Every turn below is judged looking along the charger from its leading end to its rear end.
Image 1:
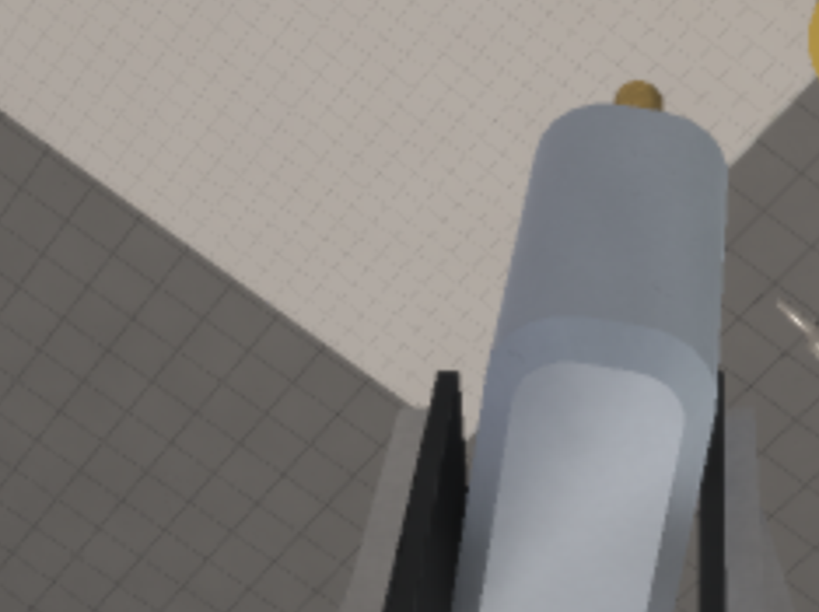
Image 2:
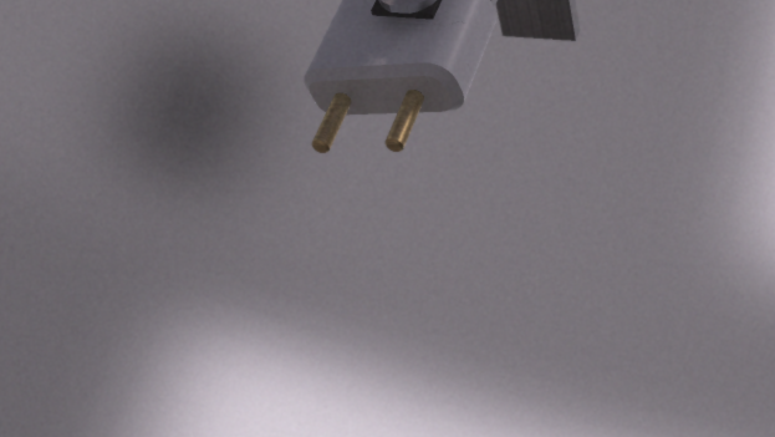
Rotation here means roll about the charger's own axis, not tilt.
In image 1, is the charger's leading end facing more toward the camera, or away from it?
Away
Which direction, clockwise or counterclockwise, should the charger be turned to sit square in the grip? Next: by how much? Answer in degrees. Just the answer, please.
Clockwise, 10°
